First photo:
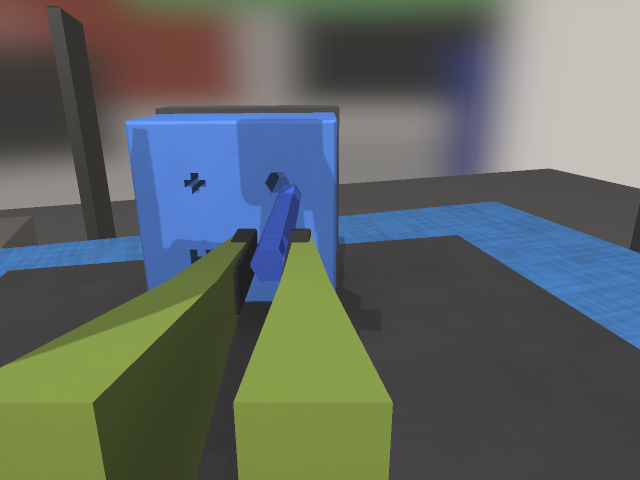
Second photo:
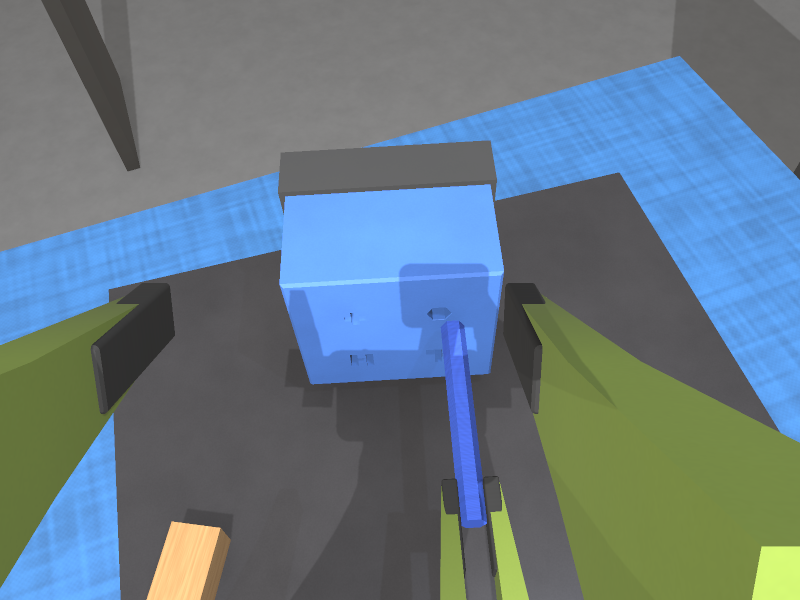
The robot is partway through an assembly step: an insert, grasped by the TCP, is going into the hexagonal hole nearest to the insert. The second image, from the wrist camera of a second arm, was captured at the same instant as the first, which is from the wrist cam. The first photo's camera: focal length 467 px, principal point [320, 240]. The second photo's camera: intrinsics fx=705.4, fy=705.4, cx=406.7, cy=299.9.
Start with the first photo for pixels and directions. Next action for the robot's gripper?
Move the insert 6 mm to the left and 4 mm toward the top of the picture. Then slide it straight in.
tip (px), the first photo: [289, 194]
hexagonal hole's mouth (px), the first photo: [277, 183]
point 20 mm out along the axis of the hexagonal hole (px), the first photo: [273, 192]
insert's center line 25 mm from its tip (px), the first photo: [285, 207]
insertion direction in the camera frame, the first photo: [0.00, -0.32, 0.95]
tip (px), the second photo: [452, 326]
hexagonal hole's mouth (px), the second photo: [439, 313]
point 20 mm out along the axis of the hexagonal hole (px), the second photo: [442, 351]
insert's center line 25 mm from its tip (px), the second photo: [457, 373]
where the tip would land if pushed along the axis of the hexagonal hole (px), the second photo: [451, 318]
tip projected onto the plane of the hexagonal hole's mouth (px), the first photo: [290, 192]
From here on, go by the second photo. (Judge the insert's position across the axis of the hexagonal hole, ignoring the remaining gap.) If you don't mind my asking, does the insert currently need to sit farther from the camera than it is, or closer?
closer
